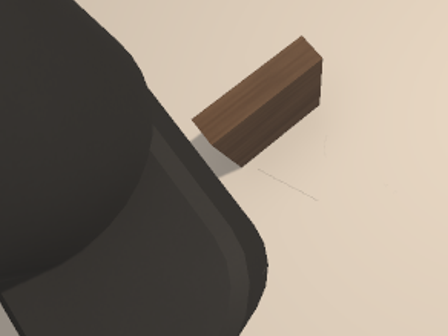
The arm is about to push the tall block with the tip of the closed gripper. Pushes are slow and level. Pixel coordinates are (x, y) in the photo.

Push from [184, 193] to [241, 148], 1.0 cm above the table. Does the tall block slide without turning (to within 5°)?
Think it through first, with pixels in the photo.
In the photo, it goes mostly right.
The center of mass is at [267, 110]. Projected to the push's height, it's at [272, 123].
The push's line passes through the center of mass.
Pushing right, through the center of mass, slides it with almost no turn.
Answer: Yes
